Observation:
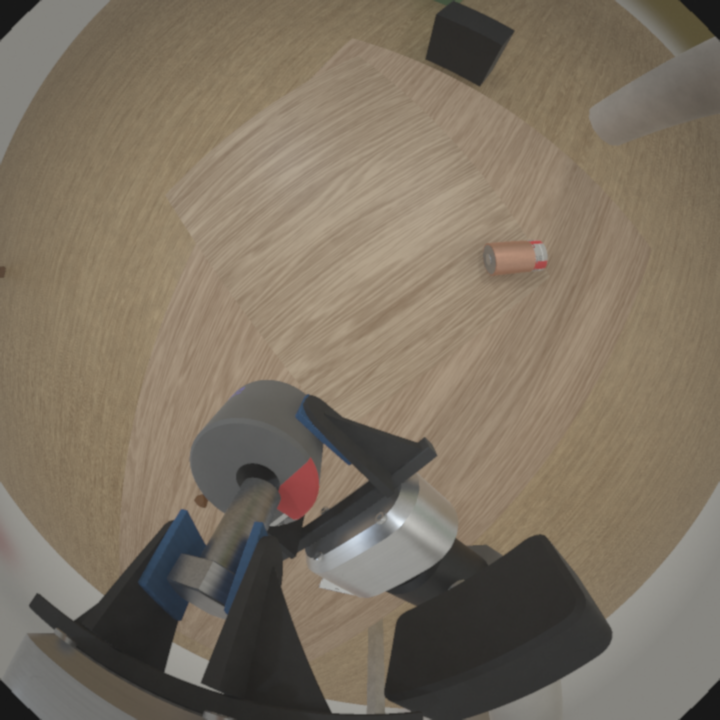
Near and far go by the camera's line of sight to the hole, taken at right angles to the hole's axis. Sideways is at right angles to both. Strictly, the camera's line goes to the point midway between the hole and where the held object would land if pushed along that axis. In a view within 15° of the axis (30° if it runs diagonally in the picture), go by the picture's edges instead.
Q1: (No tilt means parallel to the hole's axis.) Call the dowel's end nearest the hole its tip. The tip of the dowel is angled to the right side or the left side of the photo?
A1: It is angled to the right side.
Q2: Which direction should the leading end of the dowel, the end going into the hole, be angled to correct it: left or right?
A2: left
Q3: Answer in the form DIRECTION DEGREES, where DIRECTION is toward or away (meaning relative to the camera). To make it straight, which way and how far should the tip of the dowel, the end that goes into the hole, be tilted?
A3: away 11
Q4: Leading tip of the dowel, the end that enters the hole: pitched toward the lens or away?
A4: Toward the lens
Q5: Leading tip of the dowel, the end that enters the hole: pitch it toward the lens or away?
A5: Away
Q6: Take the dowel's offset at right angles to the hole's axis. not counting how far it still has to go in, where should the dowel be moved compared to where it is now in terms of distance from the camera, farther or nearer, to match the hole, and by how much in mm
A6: nearer, 1 mm
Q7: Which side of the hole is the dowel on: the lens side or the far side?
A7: the far side
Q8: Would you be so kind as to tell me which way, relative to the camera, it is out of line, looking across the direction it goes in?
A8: Away from the camera
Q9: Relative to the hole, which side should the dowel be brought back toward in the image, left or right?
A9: Left
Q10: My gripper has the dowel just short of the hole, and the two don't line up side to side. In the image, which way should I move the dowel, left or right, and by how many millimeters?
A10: Left, 2 mm
